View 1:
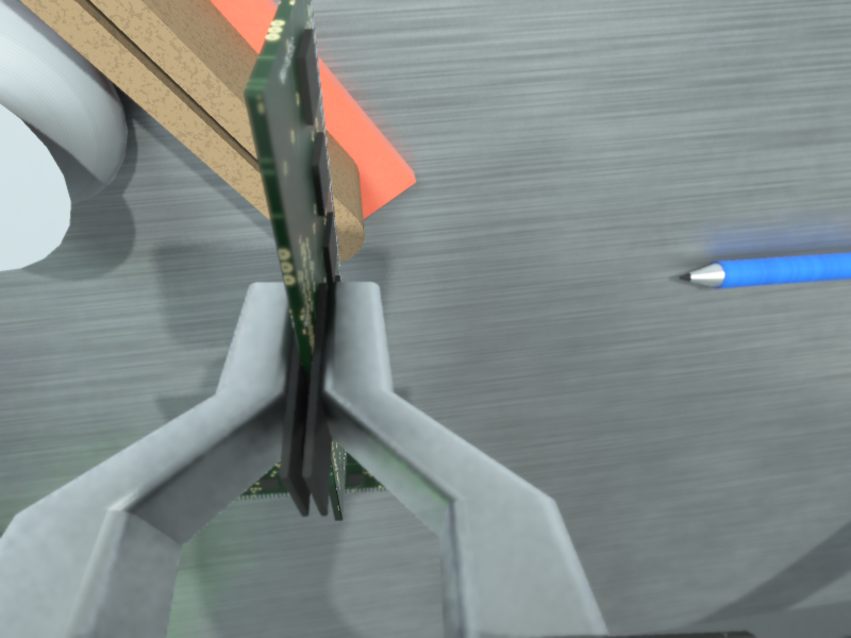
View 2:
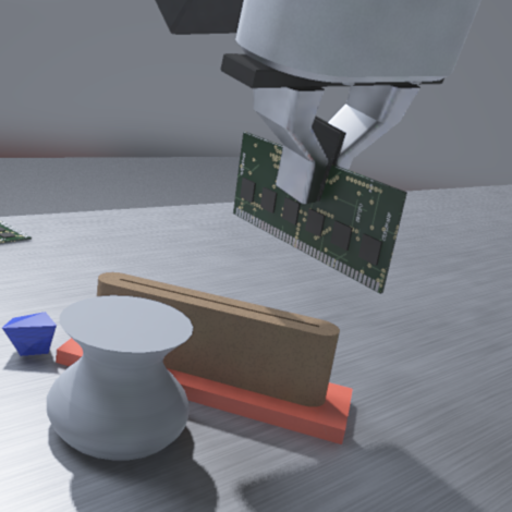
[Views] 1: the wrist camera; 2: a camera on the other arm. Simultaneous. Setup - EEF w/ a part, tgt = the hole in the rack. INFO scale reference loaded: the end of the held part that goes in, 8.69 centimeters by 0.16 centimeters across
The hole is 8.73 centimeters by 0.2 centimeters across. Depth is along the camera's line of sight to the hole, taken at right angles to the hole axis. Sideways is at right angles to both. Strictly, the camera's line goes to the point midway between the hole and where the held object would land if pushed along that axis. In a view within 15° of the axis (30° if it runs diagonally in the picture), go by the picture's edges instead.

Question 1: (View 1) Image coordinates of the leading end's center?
(332, 226)

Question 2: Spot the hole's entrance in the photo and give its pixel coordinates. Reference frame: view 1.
(184, 96)

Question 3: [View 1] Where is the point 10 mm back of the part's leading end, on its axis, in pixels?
(328, 261)

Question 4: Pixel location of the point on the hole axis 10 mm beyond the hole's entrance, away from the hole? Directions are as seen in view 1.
(174, 117)

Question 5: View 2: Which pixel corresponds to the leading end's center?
(298, 248)

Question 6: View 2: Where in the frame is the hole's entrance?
(214, 301)

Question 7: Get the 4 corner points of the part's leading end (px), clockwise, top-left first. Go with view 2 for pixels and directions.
(235, 215), (238, 215), (378, 291), (375, 292)

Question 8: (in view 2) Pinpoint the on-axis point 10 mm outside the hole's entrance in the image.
(218, 279)

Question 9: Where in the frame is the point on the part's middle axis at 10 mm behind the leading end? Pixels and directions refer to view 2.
(302, 226)

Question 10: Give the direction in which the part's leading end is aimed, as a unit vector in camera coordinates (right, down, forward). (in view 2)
[-0.08, 0.91, 0.40]

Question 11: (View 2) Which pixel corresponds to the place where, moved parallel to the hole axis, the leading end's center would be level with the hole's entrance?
(288, 307)

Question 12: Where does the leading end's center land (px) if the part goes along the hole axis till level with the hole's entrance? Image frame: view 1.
(331, 161)

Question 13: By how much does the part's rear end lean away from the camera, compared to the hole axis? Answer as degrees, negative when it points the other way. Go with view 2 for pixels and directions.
-6

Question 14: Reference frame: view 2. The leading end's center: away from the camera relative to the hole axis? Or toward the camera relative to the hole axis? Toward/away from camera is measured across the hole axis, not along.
Away

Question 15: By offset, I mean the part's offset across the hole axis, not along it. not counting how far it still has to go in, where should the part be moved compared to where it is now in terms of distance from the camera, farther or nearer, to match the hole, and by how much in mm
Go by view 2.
nearer, 8.0 mm

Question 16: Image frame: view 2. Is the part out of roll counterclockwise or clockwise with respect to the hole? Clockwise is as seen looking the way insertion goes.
Clockwise

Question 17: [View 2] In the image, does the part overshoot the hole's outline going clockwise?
Yes.
